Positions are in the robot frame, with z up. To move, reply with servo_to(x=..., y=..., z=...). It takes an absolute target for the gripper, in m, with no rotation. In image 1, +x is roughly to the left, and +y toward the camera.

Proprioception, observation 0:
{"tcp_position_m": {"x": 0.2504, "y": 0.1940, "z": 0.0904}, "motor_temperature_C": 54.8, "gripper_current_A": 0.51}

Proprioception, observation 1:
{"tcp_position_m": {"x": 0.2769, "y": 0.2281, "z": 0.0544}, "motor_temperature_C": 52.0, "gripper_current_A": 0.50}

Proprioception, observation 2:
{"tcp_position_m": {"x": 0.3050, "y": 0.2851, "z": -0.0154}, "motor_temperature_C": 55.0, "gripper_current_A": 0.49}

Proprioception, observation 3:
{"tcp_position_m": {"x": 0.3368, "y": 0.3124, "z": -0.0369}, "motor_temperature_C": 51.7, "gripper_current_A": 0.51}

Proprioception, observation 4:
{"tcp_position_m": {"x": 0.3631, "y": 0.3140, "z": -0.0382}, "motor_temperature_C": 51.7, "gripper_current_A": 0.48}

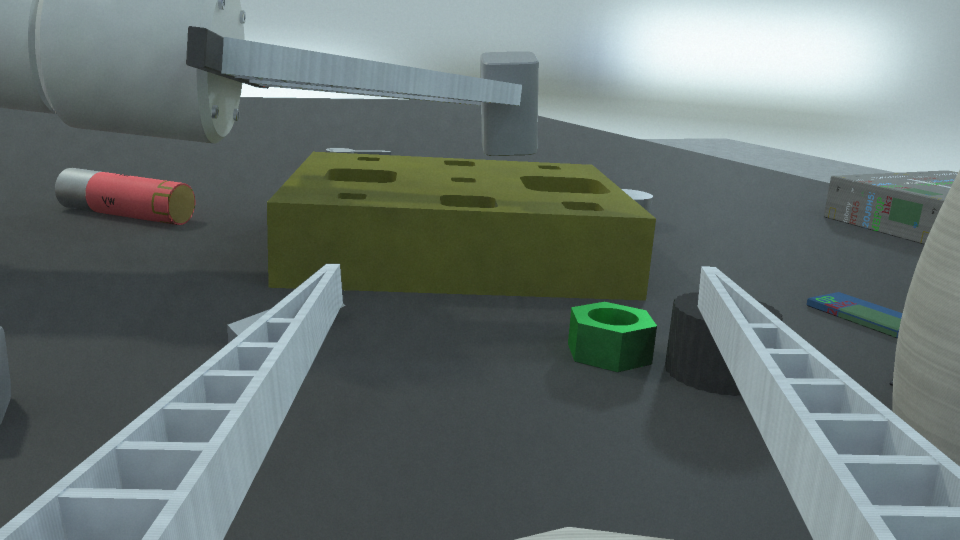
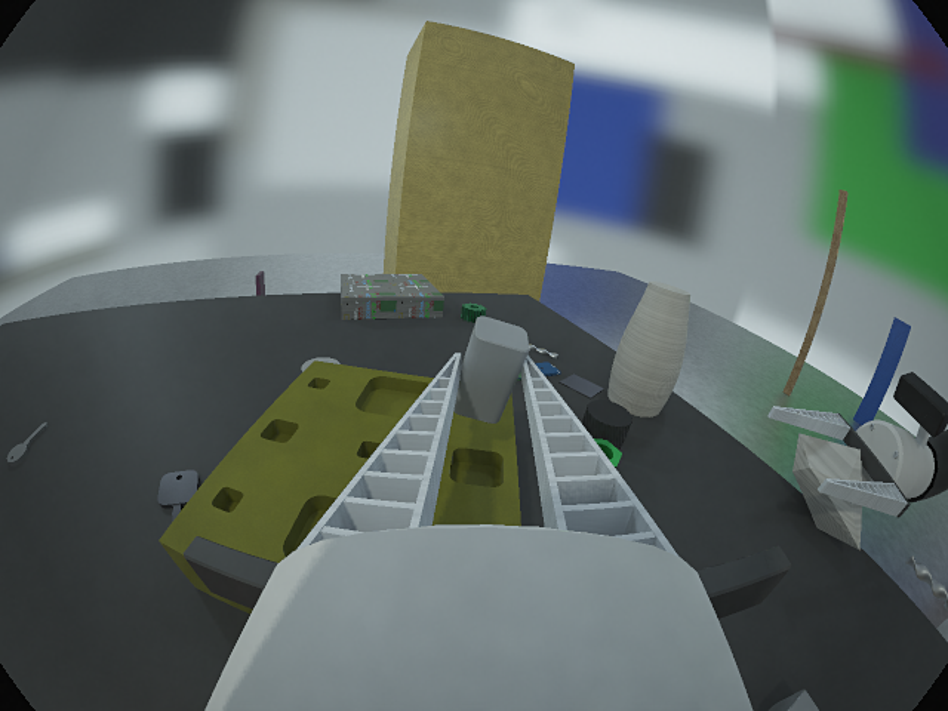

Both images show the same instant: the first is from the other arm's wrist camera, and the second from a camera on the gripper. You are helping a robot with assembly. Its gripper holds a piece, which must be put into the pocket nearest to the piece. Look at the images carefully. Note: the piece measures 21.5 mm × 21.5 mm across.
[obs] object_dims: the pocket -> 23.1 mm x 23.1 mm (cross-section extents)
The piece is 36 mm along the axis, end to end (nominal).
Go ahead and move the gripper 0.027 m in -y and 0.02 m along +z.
servo_to(x=0.3631, y=0.2870, z=-0.0182)
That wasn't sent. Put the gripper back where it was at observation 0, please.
servo_to(x=0.2504, y=0.1940, z=0.0904)
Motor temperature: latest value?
51.7 C
